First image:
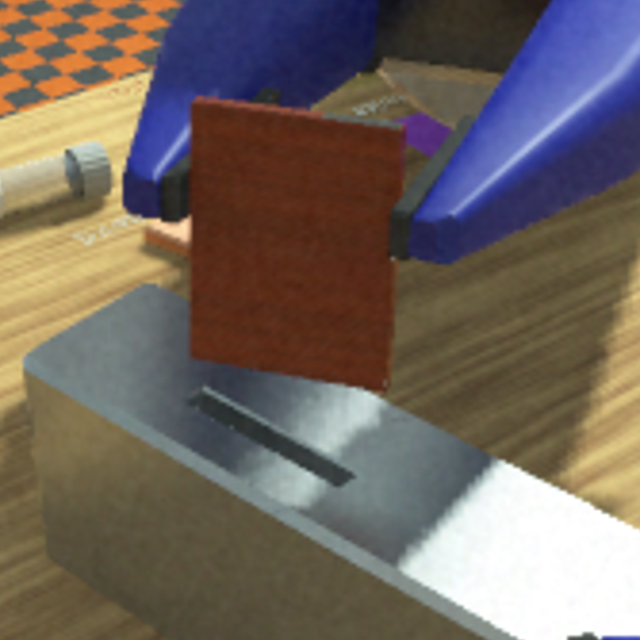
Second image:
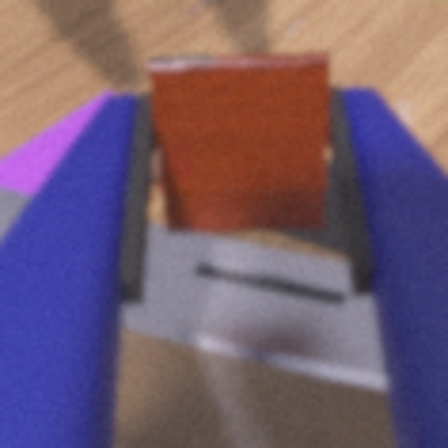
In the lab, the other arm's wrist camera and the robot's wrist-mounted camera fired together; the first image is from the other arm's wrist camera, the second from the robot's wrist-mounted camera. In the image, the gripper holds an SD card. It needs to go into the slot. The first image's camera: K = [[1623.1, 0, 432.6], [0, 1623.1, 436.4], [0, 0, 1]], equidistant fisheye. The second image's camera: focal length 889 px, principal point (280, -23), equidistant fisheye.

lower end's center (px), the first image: (289, 372)
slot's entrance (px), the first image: (268, 434)
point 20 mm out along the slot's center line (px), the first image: (266, 297)
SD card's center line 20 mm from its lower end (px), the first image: (293, 213)
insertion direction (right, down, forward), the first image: [-0.05, 0.78, 0.62]
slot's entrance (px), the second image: (268, 282)
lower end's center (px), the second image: (245, 228)
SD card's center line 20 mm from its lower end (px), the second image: (241, 128)
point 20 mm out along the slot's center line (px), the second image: (262, 180)
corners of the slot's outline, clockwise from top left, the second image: (199, 260), (347, 290), (341, 303), (191, 272)
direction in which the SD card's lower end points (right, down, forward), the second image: [0.00, 0.87, 0.50]
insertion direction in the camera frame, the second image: [0.03, 0.93, 0.37]
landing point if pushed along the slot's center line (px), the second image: (248, 279)
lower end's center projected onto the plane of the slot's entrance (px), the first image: (289, 443)
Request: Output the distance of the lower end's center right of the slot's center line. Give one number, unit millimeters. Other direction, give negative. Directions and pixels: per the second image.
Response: -3.0
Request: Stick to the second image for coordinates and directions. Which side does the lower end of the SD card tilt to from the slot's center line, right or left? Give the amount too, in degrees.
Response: 1° left
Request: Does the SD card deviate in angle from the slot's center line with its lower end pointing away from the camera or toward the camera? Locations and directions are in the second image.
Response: away
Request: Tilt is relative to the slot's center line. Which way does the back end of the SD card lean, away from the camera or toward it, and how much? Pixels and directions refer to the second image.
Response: Toward the camera, 8 degrees.
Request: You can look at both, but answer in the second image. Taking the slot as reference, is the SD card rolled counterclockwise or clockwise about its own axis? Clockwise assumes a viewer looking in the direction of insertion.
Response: counterclockwise
